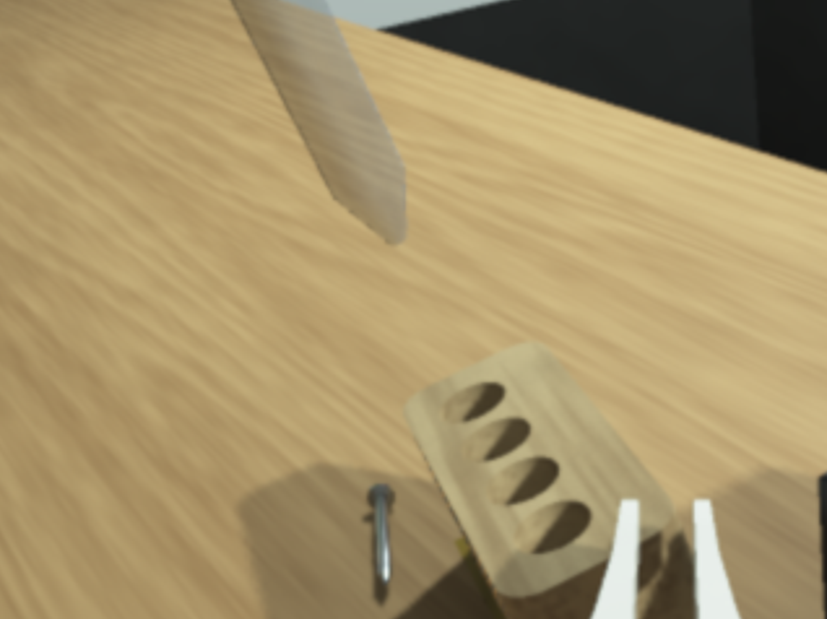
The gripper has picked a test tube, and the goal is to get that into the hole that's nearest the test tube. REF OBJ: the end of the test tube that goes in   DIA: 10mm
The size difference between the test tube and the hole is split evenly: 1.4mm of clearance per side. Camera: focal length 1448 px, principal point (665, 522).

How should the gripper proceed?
Move the test tube 3.0 mm right and 1.5 mm away from the camera. Then push it straight in.
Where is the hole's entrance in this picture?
(552, 526)
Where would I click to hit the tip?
(398, 241)
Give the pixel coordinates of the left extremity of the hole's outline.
(514, 544)
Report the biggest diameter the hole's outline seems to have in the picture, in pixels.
84 px
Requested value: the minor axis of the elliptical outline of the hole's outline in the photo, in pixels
45 px
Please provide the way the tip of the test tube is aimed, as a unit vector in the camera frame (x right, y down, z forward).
[0.32, 0.75, 0.58]
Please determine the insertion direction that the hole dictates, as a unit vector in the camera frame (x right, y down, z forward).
[0.30, 0.77, 0.57]
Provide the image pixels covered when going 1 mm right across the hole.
6.6
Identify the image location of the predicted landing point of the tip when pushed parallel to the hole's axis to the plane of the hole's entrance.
(536, 539)
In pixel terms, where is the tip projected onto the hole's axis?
(417, 228)
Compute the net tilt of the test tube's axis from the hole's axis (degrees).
2 degrees
